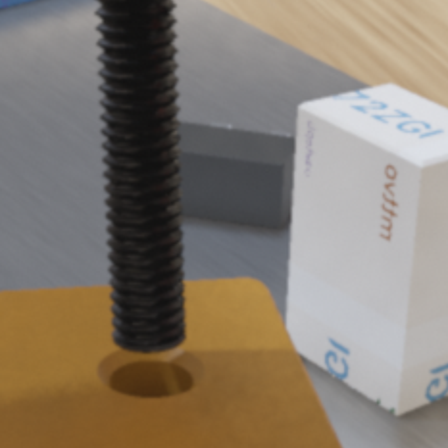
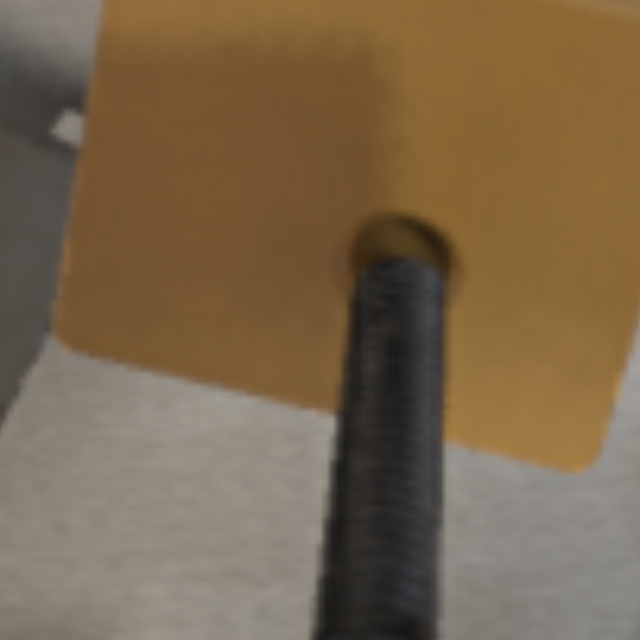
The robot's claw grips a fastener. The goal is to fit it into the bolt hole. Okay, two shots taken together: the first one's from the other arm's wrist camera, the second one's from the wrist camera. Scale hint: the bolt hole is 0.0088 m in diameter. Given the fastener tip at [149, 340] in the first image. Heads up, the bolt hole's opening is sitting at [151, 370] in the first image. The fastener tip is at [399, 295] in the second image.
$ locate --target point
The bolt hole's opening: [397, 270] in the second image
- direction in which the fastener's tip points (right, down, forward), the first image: [-0.03, 0.91, 0.41]
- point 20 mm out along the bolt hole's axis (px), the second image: [352, 436]

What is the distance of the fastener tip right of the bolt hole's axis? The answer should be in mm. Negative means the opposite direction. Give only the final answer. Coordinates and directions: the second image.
1
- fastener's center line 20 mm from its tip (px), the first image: [141, 155]
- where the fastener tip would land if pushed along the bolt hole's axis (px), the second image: [405, 271]
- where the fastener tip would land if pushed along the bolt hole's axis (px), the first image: [149, 367]

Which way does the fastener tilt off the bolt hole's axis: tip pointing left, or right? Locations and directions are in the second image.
left
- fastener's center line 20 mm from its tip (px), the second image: [387, 471]

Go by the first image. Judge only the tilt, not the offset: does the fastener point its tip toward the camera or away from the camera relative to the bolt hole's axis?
toward

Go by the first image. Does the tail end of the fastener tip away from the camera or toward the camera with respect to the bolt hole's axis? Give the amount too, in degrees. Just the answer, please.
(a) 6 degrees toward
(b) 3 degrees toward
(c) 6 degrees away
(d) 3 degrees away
c

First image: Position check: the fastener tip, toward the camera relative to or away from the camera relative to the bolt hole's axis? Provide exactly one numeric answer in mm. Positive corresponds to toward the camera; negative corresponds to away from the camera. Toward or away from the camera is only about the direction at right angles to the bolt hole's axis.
-1

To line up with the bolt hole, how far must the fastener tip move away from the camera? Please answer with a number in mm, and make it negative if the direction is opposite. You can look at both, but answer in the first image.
-1
